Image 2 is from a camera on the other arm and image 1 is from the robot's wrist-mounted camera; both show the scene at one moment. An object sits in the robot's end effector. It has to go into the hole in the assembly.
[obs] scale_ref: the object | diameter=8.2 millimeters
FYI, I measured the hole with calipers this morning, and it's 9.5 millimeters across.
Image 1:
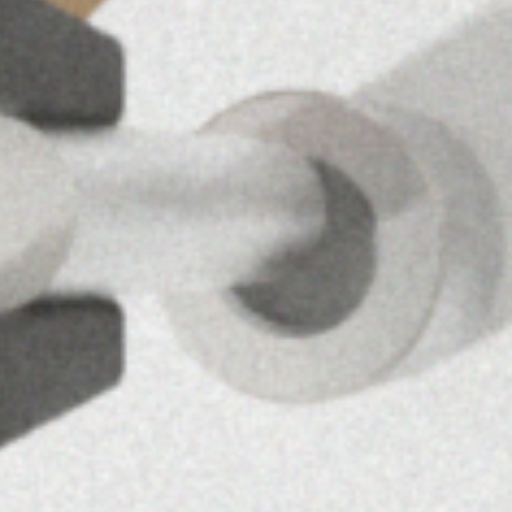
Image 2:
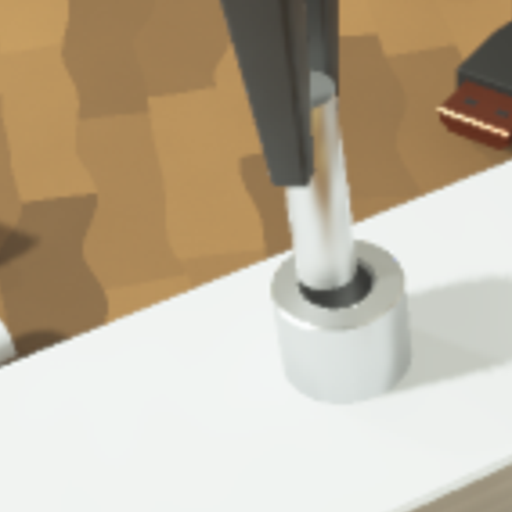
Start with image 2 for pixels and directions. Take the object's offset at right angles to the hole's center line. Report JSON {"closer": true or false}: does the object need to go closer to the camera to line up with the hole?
{"closer": true}

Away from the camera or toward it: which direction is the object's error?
Away from the camera.

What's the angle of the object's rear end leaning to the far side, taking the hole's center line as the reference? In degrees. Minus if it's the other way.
0

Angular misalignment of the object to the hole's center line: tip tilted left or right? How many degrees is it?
0°
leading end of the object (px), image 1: [259, 210]
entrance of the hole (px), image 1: [292, 246]
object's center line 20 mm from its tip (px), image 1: [108, 212]
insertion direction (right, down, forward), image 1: [0.26, 0.00, 0.97]
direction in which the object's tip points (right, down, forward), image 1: [0.26, 0.00, 0.96]
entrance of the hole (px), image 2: [337, 281]
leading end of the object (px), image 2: [327, 269]
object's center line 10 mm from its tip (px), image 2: [319, 215]
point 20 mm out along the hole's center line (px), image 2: [323, 171]
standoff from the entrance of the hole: 0.2 mm
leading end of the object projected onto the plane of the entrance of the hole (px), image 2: [327, 269]
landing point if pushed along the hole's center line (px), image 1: [260, 210]
